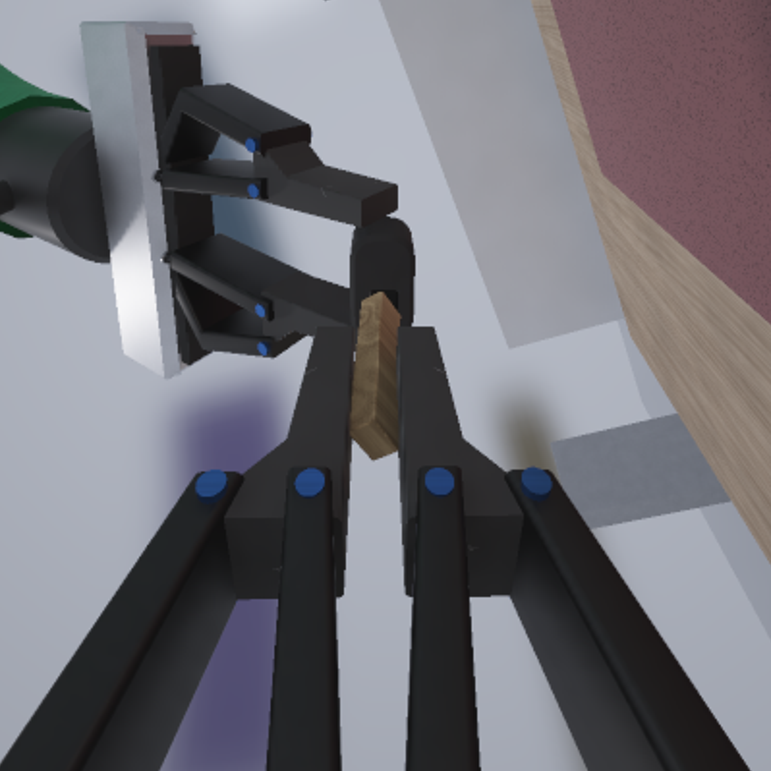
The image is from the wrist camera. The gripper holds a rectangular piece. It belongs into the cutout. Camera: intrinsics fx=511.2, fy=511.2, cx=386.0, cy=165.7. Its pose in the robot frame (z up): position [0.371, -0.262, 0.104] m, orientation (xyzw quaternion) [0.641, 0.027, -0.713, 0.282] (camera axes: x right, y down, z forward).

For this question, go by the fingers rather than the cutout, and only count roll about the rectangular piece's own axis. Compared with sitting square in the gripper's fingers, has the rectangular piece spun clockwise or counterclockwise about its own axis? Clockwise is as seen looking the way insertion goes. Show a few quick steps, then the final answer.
Across its tip, its midline runs from (371, 312) to (391, 303)
Square in the fingers, that would run from (369, 307) to (393, 308)
So it's rolled about 32° counterclockwise
So: Counterclockwise

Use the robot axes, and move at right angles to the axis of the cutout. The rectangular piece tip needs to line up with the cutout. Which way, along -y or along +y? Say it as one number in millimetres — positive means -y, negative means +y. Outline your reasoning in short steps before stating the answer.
Move right ≈ 0.8 mm, along [-0.04, -0.36, -0.93]
Move farther from the camera ≈ 4.5 mm, along [0.20, -0.92, 0.34]
y: 0.8 × -0.36 + 4.5 × -0.92 = -4.4 mm
So: +4.4

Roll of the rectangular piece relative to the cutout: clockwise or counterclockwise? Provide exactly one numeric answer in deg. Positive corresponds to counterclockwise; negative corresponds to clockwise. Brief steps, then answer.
Across its tip, its midline runs from (371, 312) to (391, 303)
Matched to the cutout, that would run from (369, 307) to (393, 308)
So it's rolled about 32° counterclockwise
So: +32

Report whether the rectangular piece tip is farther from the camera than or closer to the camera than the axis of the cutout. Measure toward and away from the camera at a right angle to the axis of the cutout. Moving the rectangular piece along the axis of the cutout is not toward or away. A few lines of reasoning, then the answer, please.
Tip at (381, 308), cutout at (384, 309)
Gap along the axis ≈ 7.3 mm
Pushed straight in, it lands at (381, 294)
Its miss has a component of 14.2 px closer to the camera
Scale that way ≈ 3.15 px/mm
Offset = 14.2 / 3.15 = 4.5 mm
So: Closer

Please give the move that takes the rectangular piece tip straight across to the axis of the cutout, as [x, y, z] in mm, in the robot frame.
[0.9, -4.4, 0.8]

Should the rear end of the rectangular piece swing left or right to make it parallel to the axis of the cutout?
Right

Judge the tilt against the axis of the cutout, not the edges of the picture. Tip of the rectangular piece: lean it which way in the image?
Left

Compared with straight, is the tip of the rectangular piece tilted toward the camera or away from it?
The tip is tilted 10° toward the camera.

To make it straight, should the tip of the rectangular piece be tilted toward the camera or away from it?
The tip should be tilted 10° away from the camera.

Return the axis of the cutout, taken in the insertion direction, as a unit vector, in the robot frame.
[-0.98, -0.17, 0.11]

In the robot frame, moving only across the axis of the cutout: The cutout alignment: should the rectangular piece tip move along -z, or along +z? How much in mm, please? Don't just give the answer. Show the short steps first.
Move right ≈ 0.8 mm, along [-0.04, -0.36, -0.93]
Move farther from the camera ≈ 4.5 mm, along [0.20, -0.92, 0.34]
z: 0.8 × -0.93 + 4.5 × 0.34 = 0.8 mm
So: 0.8 mm +z

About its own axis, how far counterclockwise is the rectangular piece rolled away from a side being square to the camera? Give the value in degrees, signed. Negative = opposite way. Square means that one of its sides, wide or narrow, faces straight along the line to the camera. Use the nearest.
+34

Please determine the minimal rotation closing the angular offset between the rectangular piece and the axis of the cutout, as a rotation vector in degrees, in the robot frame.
[0, 6, 8]
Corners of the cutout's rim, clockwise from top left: (370, 291), (398, 291), (397, 326), (370, 326)
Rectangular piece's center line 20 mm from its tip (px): (378, 364)
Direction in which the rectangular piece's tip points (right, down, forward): [0.03, -0.41, 0.91]
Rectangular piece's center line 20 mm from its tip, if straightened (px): (382, 352)
